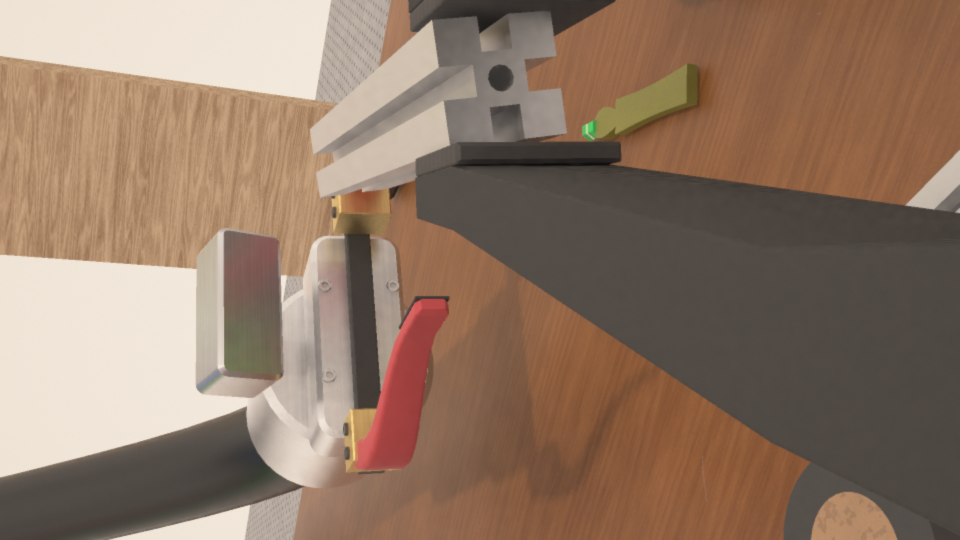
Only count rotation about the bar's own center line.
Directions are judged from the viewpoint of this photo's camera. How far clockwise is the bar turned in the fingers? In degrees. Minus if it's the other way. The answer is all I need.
-6

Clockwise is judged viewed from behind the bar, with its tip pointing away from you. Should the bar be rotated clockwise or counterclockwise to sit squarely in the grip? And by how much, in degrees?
6° clockwise

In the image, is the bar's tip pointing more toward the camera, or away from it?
Away
